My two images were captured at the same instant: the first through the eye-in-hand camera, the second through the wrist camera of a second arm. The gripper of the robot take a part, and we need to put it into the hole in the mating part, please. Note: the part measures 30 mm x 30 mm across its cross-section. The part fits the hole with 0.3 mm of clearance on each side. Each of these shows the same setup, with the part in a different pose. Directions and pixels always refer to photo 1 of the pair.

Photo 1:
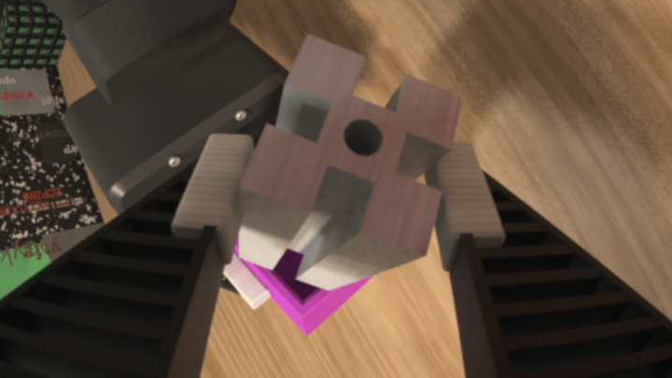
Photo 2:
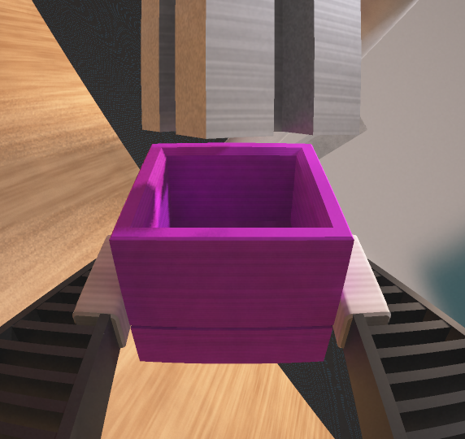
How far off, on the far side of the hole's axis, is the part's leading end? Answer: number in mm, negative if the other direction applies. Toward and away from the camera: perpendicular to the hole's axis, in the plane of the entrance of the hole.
-1.3

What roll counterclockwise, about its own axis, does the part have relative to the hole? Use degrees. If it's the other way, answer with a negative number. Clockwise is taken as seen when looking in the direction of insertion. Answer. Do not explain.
30

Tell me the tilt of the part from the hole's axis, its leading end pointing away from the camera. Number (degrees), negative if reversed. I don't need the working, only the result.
14

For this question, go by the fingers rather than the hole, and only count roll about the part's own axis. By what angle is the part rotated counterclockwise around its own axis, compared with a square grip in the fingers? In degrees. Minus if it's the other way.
-16

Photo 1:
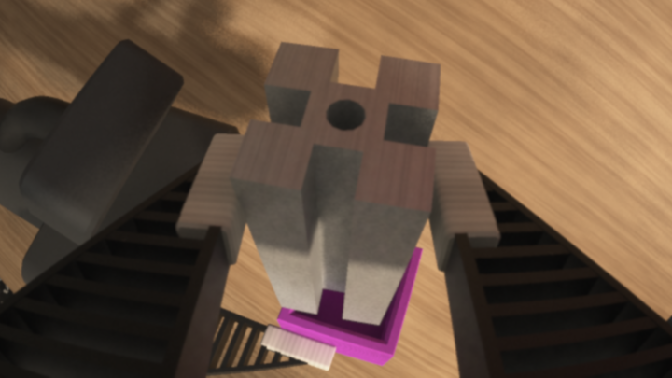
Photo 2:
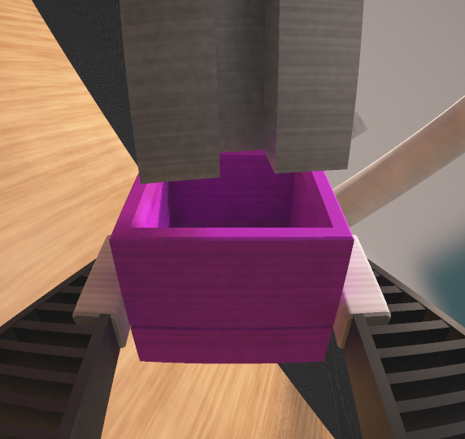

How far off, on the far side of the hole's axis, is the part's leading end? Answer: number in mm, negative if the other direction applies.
0.6

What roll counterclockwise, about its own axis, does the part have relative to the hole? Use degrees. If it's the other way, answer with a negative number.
7

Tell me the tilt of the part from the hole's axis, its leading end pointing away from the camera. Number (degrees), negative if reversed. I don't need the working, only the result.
-1

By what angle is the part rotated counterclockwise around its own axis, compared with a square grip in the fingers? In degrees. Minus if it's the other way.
-9

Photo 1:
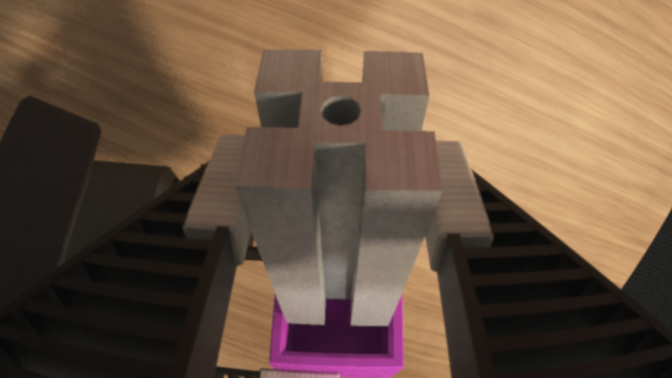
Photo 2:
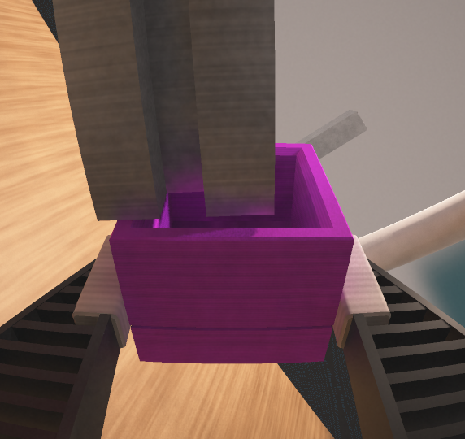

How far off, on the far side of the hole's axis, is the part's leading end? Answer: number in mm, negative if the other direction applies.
8.0

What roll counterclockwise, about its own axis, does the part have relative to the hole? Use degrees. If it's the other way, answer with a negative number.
0

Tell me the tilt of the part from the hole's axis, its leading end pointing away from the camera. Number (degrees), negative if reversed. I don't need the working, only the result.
-2

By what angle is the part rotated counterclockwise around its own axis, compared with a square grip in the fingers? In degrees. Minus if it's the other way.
0
